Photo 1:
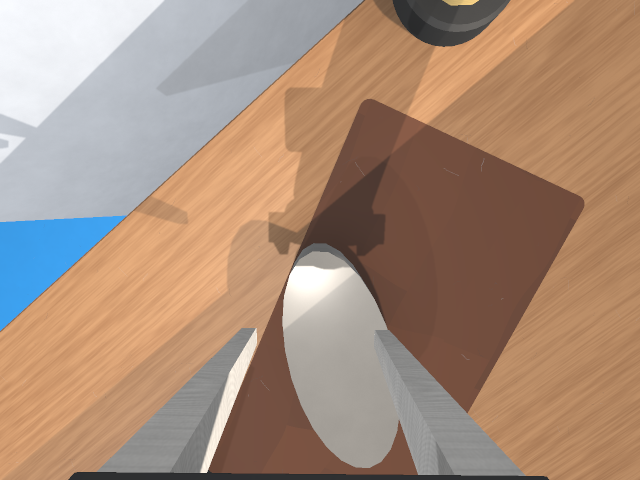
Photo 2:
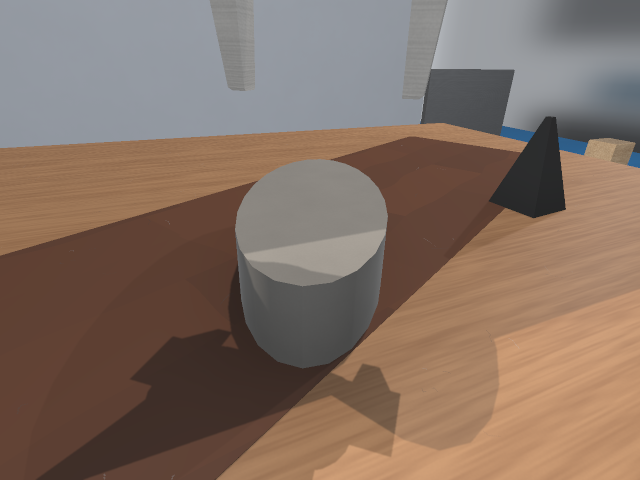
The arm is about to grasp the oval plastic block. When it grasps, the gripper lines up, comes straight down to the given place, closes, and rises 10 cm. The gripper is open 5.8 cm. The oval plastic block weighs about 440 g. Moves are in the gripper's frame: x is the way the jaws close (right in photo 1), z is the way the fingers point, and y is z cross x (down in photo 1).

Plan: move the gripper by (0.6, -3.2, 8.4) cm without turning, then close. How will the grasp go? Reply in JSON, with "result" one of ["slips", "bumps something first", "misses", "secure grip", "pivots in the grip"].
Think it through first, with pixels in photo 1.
Open fingertips: (289, 244) and (360, 246)
Their height above the table: 1.9 cm
Way in: clear.
The fingers overlap it by 2.1 cm from their tips.
They meet a corner or a slope.
That's too steep for friction to hold.
Answer: {"result": "slips"}

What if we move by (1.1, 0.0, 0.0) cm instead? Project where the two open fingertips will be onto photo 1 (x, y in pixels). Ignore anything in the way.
(278, 335) and (395, 337)
